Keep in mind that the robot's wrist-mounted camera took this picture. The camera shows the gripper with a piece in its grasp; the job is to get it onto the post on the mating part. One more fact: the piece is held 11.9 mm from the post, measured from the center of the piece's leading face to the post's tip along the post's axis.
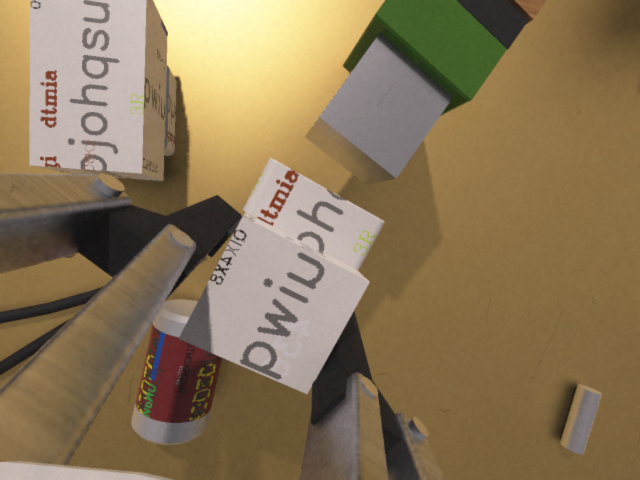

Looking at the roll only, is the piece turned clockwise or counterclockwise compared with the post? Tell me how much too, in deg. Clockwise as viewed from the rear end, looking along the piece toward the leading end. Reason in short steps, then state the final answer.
Across its leading end, its midline runs from (269, 161) to (369, 217)
Matched to the post, that would run from (269, 161) to (369, 217)
So it's rolled about 0°
So: 0°
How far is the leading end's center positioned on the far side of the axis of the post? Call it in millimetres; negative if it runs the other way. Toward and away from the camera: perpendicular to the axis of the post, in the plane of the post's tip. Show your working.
Leading end at (321, 190), post at (346, 155)
Gap along the axis ≈ 11.9 mm
Pushed straight on, it lands at (344, 157)
Its miss has a component of 2.0 px to the far side
Scale that way ≈ 0.92 px/mm
Offset = 2.0 / 0.92 = 2.2 mm
So: 2.2
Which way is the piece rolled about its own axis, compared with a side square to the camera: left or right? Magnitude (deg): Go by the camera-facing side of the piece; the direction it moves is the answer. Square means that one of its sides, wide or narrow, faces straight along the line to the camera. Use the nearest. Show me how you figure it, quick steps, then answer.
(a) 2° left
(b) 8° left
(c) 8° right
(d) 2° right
Across its leading end, its midline runs from (269, 161) to (369, 217)
Square to the camera, that would run from (269, 162) to (371, 217)
So it's rolled about 8° right
So: c
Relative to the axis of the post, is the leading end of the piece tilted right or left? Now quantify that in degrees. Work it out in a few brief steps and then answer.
Leading end at (321, 190)
30 mm back along its center line: (273, 279)
If it were straight, that would be at (261, 274)
The difference has a component of 12.8 px right
At about 3.43 px/mm, that's 12.8 / 3.43 = 3.7 mm
Its rear end leans asin(3.7 / 30) = 7° that way, so its leading end points left
So: Left, 7°
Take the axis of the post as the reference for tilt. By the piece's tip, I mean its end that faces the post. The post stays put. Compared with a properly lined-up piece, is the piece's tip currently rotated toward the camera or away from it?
The tip is rotated 6° toward the camera.
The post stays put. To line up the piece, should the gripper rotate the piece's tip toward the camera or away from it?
Rotate the tip 6° away from the camera.
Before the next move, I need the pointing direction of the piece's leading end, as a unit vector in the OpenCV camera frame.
[0.48, -0.88, -0.06]
